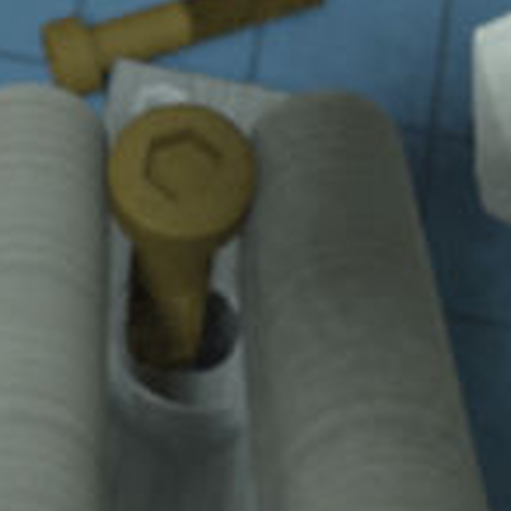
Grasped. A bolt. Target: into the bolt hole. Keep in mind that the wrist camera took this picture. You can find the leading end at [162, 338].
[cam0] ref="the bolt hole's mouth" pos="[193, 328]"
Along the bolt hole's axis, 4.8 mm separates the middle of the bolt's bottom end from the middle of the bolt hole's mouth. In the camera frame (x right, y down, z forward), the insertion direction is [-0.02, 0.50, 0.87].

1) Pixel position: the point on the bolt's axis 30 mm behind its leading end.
[181, 177]
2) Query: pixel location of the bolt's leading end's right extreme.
[199, 343]
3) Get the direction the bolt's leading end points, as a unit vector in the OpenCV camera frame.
[-0.02, 0.50, 0.87]
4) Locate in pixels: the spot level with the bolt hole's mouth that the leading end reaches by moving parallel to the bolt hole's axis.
[160, 358]
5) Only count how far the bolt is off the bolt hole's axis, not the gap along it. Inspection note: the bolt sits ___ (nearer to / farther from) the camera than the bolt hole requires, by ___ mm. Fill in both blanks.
Nearer to, 3 mm
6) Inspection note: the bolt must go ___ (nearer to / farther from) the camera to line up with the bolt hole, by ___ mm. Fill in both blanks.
Farther from, 3 mm
